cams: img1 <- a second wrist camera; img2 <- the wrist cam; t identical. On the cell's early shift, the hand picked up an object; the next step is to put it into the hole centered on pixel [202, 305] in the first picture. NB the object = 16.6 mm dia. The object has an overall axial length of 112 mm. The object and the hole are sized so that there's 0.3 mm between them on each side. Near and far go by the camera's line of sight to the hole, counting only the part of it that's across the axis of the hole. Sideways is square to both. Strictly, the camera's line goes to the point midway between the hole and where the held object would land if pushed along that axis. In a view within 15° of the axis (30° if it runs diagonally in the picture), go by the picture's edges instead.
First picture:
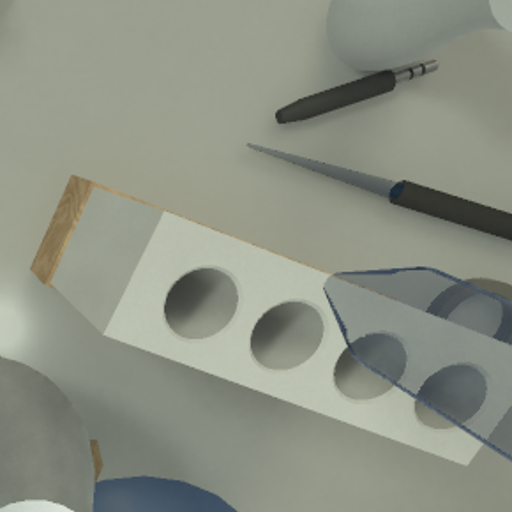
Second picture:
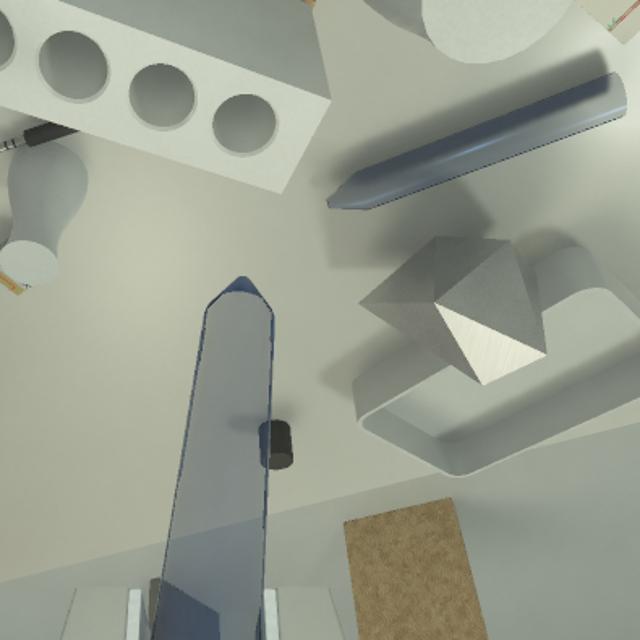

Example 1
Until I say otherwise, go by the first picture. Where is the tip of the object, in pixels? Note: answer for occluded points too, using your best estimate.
(335, 284)
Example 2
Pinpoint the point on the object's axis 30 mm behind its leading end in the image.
(483, 364)
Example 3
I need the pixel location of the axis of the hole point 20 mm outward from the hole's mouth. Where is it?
(243, 329)
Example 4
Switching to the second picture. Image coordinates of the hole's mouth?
(244, 126)
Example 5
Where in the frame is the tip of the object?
(243, 282)
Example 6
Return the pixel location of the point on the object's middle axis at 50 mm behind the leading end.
(227, 434)
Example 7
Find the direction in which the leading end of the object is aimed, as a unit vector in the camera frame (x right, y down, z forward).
[0.10, -0.70, 0.70]
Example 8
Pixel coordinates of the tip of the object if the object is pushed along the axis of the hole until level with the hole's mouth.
(237, 174)
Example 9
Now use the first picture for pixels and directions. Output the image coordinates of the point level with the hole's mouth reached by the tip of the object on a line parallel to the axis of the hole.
(218, 240)
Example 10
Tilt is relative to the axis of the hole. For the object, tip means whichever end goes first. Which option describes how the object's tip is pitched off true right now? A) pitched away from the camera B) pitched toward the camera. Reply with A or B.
B
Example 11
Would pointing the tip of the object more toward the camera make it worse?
Yes
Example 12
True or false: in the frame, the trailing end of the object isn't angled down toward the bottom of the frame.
False
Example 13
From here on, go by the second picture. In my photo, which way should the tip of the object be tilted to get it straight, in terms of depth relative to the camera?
Toward the camera
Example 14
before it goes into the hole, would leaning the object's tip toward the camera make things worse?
no
